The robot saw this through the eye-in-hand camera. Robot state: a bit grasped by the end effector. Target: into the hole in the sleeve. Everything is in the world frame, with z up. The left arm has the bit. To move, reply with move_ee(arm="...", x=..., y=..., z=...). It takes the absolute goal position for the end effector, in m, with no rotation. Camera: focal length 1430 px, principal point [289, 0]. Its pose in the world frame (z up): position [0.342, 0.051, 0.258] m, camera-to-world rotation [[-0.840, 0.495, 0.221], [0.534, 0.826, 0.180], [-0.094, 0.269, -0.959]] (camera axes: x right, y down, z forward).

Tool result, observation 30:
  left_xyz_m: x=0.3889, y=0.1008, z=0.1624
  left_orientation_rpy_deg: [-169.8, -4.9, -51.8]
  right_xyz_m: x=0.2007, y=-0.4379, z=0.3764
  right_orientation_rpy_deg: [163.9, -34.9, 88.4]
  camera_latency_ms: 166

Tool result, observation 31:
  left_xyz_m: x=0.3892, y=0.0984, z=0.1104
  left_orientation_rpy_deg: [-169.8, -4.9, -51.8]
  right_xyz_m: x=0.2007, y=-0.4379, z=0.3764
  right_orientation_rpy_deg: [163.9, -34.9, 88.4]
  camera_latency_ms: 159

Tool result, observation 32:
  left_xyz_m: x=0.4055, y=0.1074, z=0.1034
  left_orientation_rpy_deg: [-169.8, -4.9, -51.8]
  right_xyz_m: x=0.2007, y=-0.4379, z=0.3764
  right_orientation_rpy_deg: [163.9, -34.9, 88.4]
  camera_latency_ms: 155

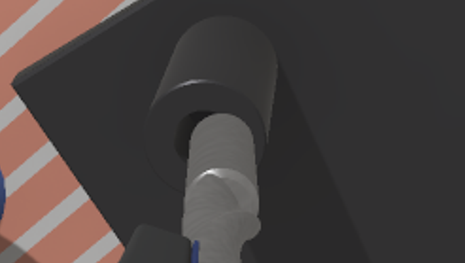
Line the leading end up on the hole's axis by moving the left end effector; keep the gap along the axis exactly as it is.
move_ee(arm="left", x=0.4116, y=0.1088, z=0.1038)
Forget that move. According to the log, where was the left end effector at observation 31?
x=0.3892, y=0.0984, z=0.1104
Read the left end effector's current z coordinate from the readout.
0.1034
